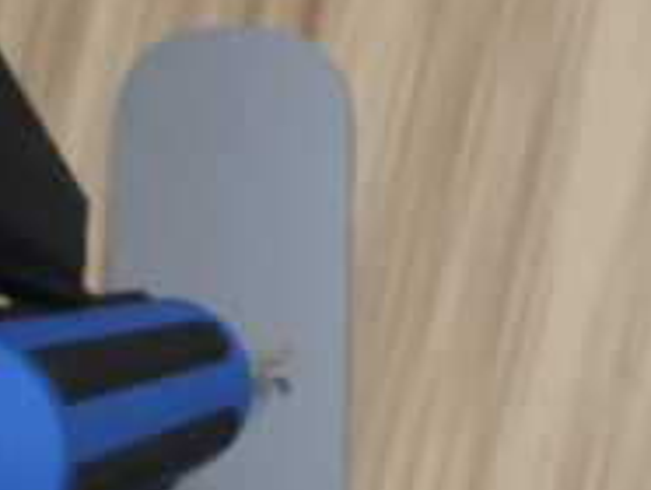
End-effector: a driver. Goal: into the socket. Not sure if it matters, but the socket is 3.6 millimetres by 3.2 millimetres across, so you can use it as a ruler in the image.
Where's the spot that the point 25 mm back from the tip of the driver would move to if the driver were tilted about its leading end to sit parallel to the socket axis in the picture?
(233, 326)

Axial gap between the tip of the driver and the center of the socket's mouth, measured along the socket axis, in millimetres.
Hard to tell when looking along the axis: roughly 0 to 21 mm. A look from the side would settle it.

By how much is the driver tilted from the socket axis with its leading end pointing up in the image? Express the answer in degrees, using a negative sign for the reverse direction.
10

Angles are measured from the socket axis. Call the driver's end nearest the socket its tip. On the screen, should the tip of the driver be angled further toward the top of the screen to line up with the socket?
No

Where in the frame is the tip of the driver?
(283, 350)

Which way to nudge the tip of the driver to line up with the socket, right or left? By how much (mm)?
5 mm left

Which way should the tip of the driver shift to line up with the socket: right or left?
Left

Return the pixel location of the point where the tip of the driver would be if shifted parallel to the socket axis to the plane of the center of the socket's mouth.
(311, 364)

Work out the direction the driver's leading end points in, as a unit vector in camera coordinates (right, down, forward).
[0.10, -0.12, 0.99]

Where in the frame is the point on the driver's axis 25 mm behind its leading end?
(232, 365)

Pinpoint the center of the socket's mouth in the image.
(278, 389)

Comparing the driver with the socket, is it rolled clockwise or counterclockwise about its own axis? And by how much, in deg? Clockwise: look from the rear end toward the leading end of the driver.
Can't tell exactly from this view: probably between 30° clockwise and 6° counterclockwise. A closer look or another angle would help.

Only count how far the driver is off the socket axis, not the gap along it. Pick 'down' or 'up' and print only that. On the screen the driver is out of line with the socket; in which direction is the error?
up

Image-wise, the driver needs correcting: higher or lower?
Lower
